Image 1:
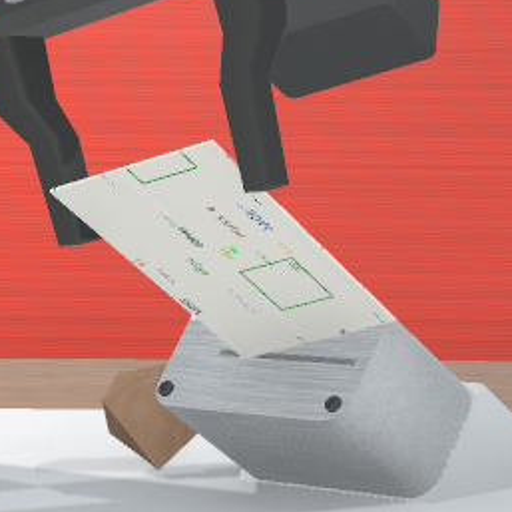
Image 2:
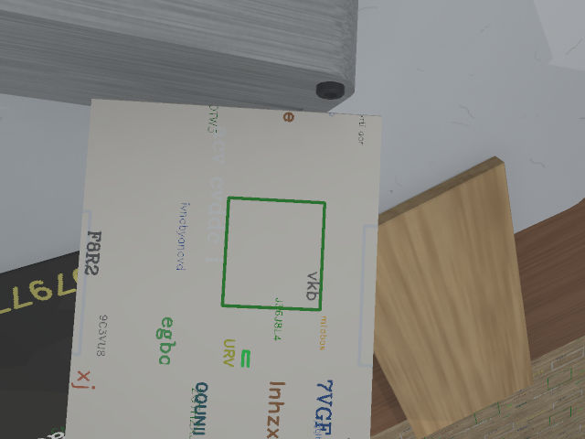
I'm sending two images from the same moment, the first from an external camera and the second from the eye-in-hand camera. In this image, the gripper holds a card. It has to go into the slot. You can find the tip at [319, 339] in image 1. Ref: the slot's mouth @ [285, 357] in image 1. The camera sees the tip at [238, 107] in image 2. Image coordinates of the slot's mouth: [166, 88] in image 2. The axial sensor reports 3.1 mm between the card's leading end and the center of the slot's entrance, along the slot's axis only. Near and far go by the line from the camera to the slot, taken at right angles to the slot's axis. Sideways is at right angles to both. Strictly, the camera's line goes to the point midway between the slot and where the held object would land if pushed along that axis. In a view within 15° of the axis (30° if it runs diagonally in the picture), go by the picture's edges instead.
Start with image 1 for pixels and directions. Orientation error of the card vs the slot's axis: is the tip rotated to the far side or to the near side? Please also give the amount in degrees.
0.0 degrees
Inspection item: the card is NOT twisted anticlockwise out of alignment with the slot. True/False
False
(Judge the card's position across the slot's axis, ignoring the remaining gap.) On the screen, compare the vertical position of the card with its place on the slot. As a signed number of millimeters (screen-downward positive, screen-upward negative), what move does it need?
+10 mm
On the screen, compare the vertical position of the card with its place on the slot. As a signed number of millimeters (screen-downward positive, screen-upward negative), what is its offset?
-10 mm
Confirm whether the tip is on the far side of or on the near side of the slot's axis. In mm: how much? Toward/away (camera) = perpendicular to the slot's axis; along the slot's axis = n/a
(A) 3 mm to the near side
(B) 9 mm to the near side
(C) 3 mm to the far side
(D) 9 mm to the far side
B
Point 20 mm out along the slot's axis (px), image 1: [245, 321]
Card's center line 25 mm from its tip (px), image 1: [268, 293]
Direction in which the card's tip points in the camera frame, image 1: [0.44, 0.53, 0.72]
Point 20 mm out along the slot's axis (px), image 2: [158, 193]
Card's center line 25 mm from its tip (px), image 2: [231, 240]
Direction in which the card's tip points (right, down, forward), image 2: [0.05, -1.00, 0.06]
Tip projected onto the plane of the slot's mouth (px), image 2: [239, 91]
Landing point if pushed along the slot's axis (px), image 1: [325, 345]
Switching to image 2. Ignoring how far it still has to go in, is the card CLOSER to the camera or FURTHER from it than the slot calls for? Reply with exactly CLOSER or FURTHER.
CLOSER
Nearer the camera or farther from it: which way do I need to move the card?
Farther from it.
